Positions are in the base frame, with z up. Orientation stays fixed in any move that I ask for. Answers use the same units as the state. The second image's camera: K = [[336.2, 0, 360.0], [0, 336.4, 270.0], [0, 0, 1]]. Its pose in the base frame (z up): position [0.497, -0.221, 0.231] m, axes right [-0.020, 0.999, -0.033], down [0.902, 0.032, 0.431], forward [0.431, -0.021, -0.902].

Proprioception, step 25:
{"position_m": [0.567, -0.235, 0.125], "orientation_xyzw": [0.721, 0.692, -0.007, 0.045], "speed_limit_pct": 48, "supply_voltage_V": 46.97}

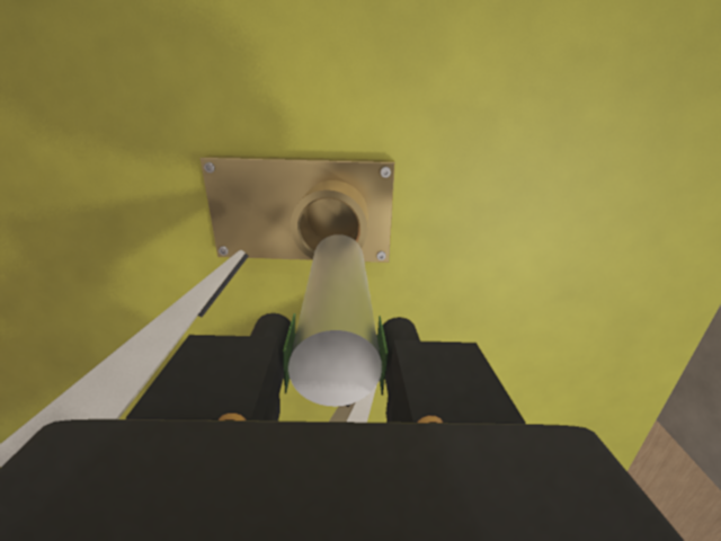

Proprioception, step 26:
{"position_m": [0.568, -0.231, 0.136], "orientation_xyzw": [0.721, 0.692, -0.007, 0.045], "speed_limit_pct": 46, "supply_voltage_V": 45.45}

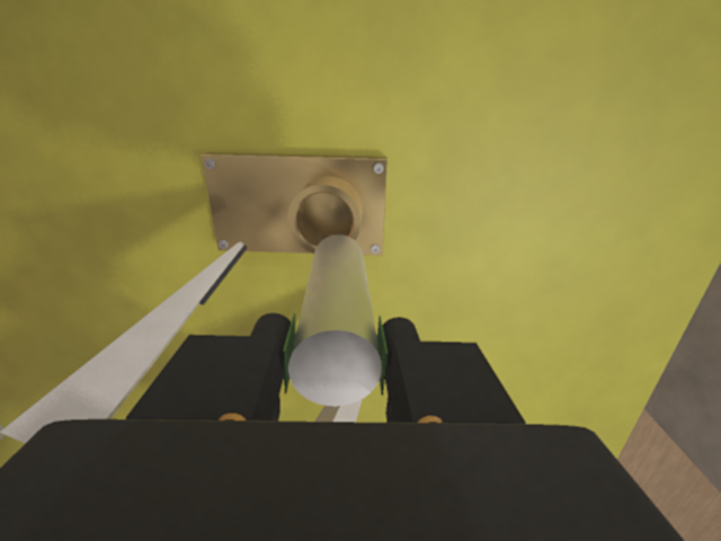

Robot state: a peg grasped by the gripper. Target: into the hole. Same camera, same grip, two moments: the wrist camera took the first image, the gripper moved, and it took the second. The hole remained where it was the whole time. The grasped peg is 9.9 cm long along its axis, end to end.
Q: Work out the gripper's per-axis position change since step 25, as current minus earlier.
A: [0.001, 0.004, 0.011]

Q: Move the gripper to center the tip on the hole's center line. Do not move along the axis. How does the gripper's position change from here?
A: [-0.017, -0.010, 0.000]

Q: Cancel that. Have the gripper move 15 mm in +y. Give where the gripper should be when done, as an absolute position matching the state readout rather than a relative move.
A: [0.568, -0.216, 0.136]
